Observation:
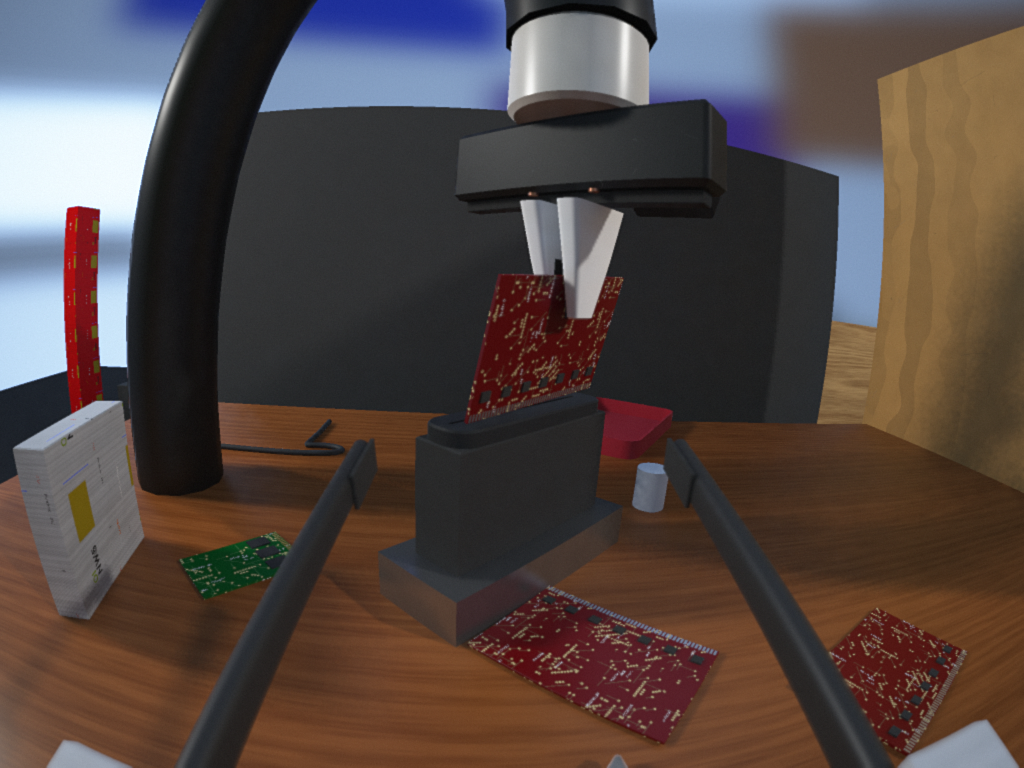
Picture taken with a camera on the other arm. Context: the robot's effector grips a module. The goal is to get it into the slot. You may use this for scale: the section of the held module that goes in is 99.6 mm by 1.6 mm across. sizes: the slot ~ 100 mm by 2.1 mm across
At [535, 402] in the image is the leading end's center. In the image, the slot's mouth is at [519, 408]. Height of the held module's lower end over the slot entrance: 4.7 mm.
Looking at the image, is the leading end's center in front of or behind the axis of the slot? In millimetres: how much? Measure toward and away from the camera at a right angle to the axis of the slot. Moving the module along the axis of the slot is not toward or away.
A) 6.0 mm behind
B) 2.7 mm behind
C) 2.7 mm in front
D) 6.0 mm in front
D
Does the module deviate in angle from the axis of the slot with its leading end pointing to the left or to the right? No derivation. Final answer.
Left
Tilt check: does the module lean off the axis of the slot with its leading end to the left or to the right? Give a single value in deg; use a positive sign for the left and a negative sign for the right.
+11
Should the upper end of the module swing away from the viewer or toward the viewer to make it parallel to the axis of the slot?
Away
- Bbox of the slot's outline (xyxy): [451, 396, 572, 423]
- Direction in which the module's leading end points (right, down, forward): [-0.23, 0.89, 0.40]
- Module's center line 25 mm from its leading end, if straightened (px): [539, 354]
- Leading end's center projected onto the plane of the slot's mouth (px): [535, 411]
